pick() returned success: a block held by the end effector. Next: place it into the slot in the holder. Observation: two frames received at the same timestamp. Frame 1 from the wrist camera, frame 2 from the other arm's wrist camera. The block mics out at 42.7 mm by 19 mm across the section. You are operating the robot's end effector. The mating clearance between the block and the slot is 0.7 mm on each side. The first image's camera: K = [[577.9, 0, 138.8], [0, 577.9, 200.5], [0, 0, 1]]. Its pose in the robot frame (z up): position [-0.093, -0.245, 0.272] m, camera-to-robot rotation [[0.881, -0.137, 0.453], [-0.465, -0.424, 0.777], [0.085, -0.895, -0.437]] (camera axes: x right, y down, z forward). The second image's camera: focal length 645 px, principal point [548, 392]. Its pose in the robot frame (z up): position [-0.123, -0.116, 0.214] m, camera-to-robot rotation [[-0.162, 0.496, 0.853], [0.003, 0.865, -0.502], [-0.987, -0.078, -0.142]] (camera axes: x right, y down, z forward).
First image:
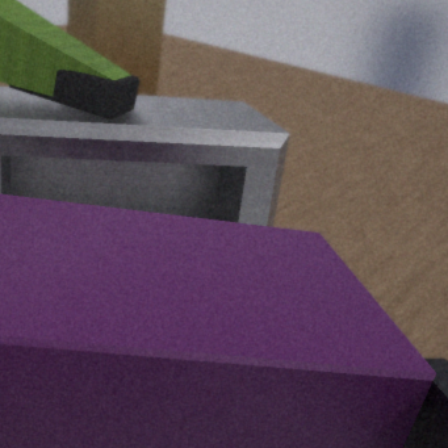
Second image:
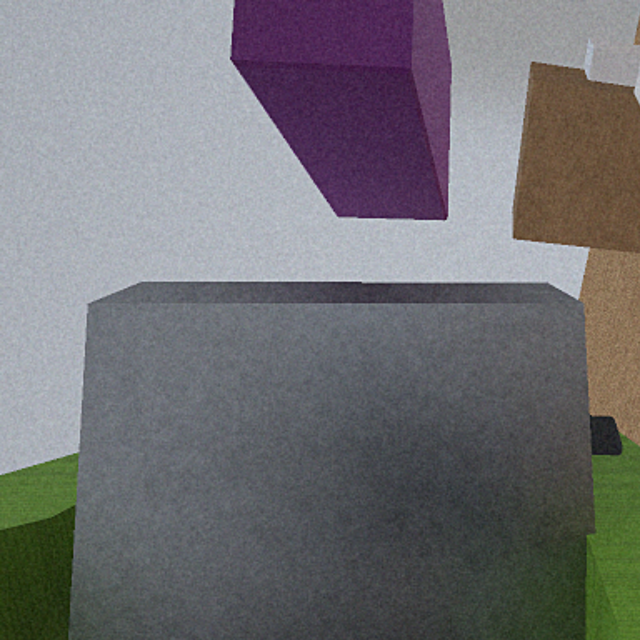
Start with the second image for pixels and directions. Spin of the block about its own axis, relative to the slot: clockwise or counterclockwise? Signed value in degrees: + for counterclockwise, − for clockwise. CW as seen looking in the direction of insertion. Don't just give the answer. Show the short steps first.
Across its leading end, its midline runs from [299, 159] to [430, 164]
Matched to the slot, that would run from [297, 156] to [430, 166]
So it's rolled about 5° clockwise
So: -5
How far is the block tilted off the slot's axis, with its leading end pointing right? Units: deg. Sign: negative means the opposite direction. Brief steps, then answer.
Leading end at [365, 161]
20 mm back along its center line: [370, 28]
If it were straight, that would be at [364, 30]
The difference has a component of 6.0 px right
At about 7.31 px/mm, that's 6.0 / 7.31 = 0.8 mm
Its tail end leans asin(0.8 / 20) = 2° that way, so its leading end points left
So: -2
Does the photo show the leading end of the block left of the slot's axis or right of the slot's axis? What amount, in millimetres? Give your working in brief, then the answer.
Leading end at [365, 161], slot at [387, 367]
Gap along the axis ≈ 29.4 mm
Pushed straight in, it lands at [365, 369]
Its miss has a component of 22.0 px left
Scale that way ≈ 7.79 px/mm
Offset = 22.0 / 7.79 = 2.8 mm
So: 2.8 mm left
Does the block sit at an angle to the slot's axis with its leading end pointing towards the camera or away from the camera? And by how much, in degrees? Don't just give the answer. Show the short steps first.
Leading end at [365, 161]
20 mm back along its center line: [370, 28]
If it were straight, that would be at [364, 30]
The difference has a component of 3.1 px towards the camera
At about 4.75 px/mm, that's 3.1 / 4.75 = 0.7 mm
Its tail end leans asin(0.7 / 20) = 2° that way, so its leading end points away from the camera
So: 2 degrees away
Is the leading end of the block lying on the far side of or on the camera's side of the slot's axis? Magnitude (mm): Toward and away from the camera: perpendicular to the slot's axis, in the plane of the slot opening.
1.2 mm to the far side
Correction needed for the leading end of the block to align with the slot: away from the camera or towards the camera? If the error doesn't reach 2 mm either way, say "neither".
neither
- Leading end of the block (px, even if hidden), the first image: [151, 275]
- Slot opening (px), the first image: [123, 214]
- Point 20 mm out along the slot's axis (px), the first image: [135, 263]
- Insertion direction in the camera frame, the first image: [-0.12, -0.35, 0.93]
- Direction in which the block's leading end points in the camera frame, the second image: [-0.01, 0.99, -0.12]
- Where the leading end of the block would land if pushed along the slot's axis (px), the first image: [129, 199]
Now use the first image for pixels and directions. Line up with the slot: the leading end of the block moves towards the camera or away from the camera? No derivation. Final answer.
Away
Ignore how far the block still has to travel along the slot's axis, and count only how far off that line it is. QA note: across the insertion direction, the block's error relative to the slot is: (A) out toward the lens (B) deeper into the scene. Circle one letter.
A
